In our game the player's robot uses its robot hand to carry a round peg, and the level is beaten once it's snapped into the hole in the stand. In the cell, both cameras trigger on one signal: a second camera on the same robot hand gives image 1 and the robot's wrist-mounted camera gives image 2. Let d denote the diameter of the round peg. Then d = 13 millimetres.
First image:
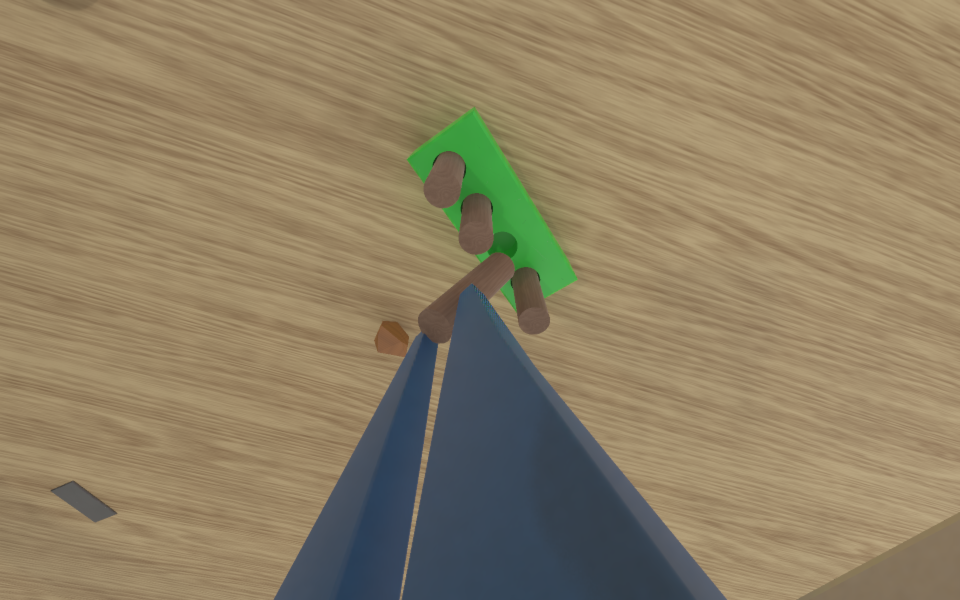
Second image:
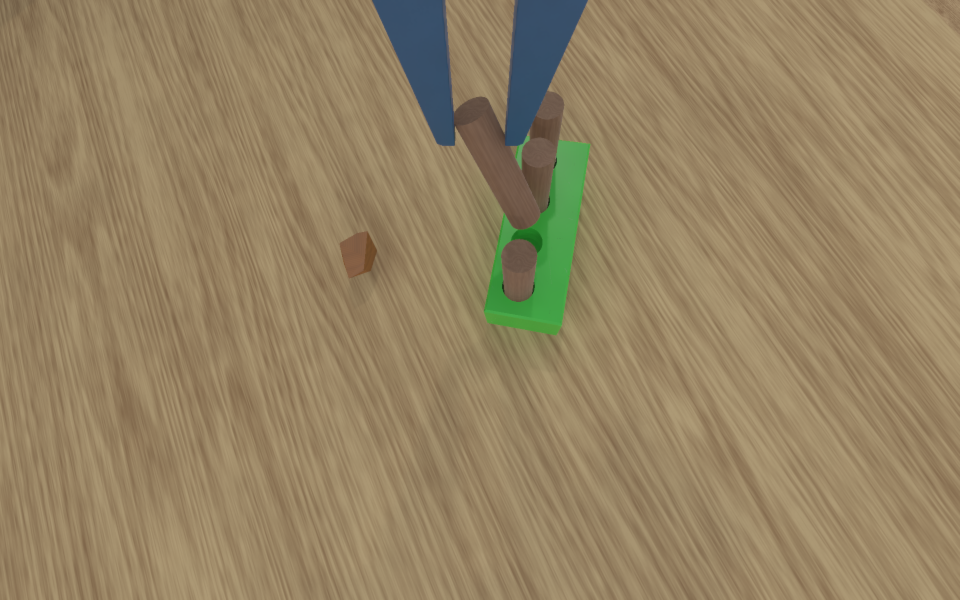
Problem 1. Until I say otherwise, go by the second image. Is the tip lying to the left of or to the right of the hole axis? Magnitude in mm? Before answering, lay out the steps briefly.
Tip at (524, 216), hole at (526, 242)
Gap along the axis ≈ 24.2 mm
Pushed straight in, it lands at (523, 239)
Its miss has a component of 2.9 px left
Scale that way ≈ 2.18 px/mm
Offset = 2.9 / 2.18 = 1.3 mm
=> left, 1.3 mm
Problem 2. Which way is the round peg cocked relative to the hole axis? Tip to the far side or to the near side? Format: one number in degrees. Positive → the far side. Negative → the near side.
-17
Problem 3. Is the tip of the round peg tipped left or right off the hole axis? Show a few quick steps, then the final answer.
Tip at (524, 216)
50 mm back along its center line: (471, 114)
If it were straight, that would be at (528, 142)
The difference has a component of 60.6 px left
At about 3.28 px/mm, that's 60.6 / 3.28 = 18.5 mm
Its tail end leans asin(18.5 / 50) = 22° that way, so its tip points right
=> right
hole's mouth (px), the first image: (502, 246)
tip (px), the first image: (500, 266)
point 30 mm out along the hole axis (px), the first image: (505, 272)
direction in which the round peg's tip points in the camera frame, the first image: [0.46, -0.44, 0.77]
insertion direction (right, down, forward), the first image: [0.00, -0.46, 0.89]
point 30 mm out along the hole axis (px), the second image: (528, 213)
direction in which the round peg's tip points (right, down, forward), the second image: [0.42, 0.50, 0.76]
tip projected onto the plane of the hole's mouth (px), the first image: (498, 246)
